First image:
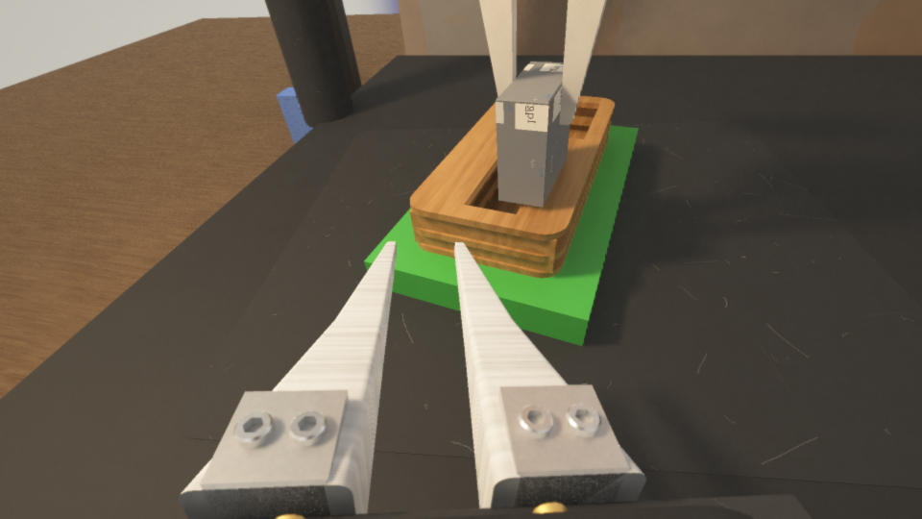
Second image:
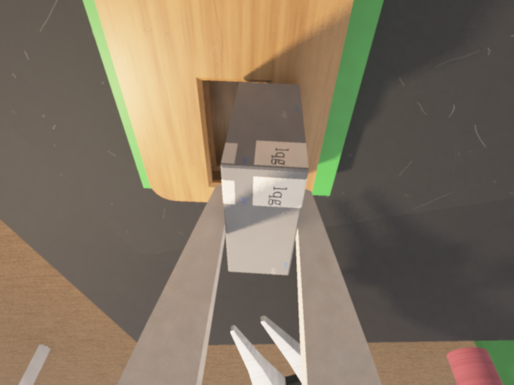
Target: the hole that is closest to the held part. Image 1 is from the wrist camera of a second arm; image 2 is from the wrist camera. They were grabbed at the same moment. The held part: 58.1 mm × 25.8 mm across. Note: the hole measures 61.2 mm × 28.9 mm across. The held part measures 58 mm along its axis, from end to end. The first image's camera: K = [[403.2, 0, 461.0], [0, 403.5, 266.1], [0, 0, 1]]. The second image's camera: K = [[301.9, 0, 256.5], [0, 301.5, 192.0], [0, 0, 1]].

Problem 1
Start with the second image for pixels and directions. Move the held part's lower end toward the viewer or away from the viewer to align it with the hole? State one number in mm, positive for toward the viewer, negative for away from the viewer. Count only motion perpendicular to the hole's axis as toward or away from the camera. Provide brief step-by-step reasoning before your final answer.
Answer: The second image: leading end at (266, 139), hole at (235, 141)
The first image: leading end at (534, 178), hole at (508, 180)
Let g be the gap along the axis, d the offset away from the second image's camera, and s the offset to the right in the second image
s ≈ 15.1 mm
In the second image it looks -3.3 mm out along the axis: 0.58 g + 0.81 d - 0.07 s = -3.3
In the first image it looks 0.9 mm out along the axis: 0.86 g - 0.48 d - 0.19 s = 0.9
Solving: g = 2.0 mm, d = -4.2 mm
=> -4.2
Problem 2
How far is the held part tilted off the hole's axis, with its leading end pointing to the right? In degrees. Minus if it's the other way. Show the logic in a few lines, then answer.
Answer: Leading end at (266, 139)
50 mm back along its center line: (261, 215)
If it were straight, that would be at (264, 215)
The difference has a component of 3.0 px to the left
At about 2.66 px/mm, that's 3.0 / 2.66 = 1.1 mm
Its rear end leans asin(1.1 / 50) = 1° that way, so its leading end points to the right
=> 1
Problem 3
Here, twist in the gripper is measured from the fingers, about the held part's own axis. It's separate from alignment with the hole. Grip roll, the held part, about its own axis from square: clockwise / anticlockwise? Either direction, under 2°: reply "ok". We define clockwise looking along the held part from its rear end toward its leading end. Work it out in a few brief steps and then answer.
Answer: Across its leading end, its midline runs from (241, 138) to (291, 140)
Square in the fingers, that would run from (241, 138) to (291, 140)
So it's rolled about 0°
=> ok
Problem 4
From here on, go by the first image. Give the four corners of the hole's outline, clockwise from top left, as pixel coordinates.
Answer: (503, 154), (544, 160), (516, 212), (468, 203)
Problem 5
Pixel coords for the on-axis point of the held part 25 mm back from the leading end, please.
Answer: (536, 139)
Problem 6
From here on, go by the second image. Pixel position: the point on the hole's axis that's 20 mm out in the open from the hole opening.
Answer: (232, 166)
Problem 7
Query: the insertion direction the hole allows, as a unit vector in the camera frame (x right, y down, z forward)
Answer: [0.03, -0.70, 0.72]
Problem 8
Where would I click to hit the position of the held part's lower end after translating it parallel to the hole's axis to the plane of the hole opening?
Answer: (266, 137)
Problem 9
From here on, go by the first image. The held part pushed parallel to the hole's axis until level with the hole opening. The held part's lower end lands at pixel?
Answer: (534, 181)
